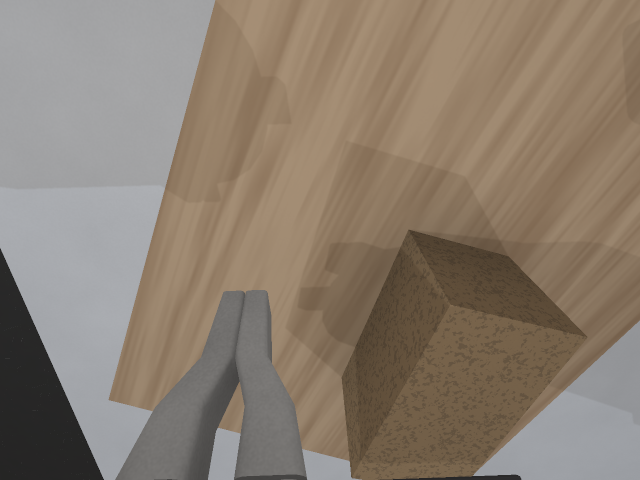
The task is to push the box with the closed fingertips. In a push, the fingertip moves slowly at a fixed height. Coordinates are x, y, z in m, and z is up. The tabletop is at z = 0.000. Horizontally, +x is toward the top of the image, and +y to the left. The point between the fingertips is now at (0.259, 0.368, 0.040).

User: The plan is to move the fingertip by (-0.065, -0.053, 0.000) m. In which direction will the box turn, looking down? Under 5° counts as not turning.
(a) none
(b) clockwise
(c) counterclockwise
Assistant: c

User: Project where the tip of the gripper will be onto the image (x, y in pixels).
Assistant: (389, 429)

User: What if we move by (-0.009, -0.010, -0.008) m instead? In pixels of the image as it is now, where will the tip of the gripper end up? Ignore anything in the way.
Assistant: (281, 311)

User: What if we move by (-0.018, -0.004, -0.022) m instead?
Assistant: (271, 306)

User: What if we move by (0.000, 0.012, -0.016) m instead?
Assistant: (221, 278)

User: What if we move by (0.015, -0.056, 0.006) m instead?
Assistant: (429, 275)

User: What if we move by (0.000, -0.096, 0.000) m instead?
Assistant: (535, 300)

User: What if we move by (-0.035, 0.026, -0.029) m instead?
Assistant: (207, 328)
